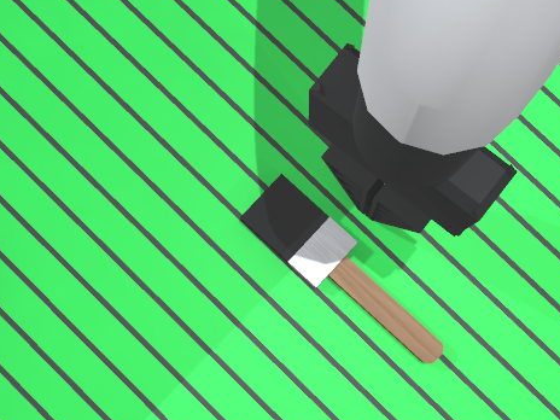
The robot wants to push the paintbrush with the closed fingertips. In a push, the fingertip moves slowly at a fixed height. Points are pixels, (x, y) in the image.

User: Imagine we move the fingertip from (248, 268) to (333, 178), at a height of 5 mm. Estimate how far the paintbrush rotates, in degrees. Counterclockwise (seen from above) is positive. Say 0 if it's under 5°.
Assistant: -43
